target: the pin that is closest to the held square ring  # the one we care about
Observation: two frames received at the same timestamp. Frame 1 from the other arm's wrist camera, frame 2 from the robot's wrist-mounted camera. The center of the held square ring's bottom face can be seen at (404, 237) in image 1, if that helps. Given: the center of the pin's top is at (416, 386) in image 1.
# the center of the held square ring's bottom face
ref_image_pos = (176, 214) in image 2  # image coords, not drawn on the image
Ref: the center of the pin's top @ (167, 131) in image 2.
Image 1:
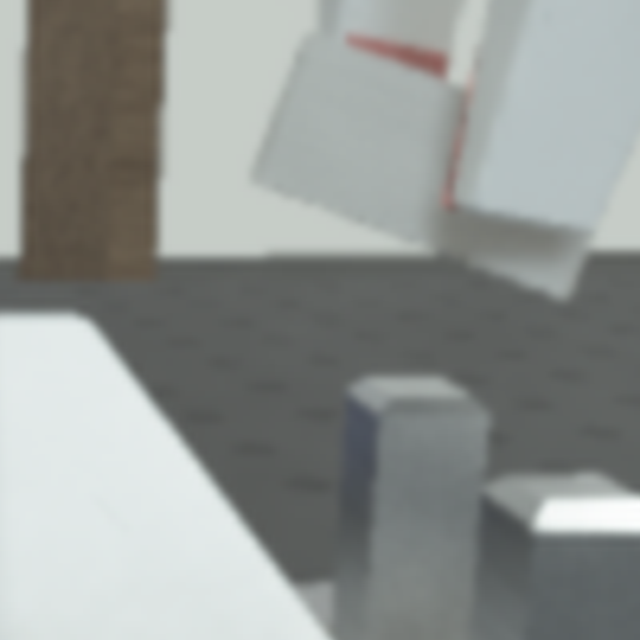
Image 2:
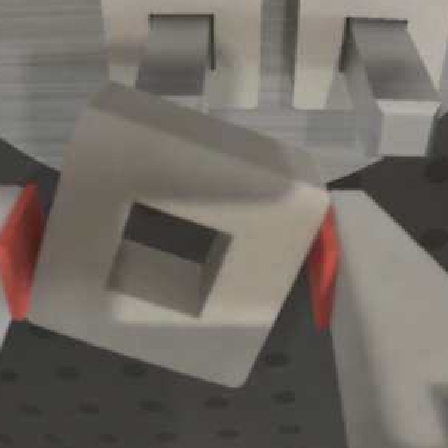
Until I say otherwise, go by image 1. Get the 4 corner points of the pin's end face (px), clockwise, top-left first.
(366, 378), (441, 378), (469, 395), (391, 395)
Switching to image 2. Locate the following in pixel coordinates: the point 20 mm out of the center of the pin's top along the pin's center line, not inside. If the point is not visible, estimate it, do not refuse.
(158, 197)
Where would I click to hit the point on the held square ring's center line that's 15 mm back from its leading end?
(169, 252)
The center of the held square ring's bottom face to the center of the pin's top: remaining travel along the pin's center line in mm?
20 mm
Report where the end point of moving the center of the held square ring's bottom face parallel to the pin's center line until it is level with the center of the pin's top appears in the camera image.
(184, 148)
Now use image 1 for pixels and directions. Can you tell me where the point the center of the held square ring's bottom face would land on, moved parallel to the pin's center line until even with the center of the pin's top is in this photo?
(394, 392)
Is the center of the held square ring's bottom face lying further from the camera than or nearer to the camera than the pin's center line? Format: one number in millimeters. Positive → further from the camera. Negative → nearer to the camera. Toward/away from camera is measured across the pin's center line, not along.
-4
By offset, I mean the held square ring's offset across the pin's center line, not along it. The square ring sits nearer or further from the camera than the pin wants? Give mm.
Nearer, 4 mm.
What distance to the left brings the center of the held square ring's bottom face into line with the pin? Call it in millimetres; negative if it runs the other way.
-3
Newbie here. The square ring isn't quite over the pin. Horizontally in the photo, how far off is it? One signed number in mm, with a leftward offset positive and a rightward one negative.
+3 mm
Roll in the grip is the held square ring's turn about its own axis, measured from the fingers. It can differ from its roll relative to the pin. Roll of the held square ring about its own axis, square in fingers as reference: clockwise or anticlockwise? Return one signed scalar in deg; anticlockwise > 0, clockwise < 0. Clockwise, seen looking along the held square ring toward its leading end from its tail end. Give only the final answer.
-20
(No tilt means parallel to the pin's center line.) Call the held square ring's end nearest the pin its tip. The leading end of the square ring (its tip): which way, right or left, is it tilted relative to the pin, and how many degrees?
Left, 18°
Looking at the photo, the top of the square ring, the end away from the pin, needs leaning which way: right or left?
left
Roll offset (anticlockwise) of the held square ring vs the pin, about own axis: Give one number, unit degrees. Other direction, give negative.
-20
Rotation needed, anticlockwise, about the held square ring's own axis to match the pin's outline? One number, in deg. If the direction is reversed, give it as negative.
20
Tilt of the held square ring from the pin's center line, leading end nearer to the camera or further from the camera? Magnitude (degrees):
nearer, 6 degrees
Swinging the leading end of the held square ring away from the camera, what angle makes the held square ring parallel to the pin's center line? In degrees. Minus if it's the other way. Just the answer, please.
6
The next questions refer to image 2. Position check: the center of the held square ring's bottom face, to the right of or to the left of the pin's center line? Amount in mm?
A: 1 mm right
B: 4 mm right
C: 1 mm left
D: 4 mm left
B
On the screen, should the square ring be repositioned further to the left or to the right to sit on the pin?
It should be repositioned further to the left.
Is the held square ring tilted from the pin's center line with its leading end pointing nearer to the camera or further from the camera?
further
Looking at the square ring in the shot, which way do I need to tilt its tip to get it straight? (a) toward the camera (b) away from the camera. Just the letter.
a
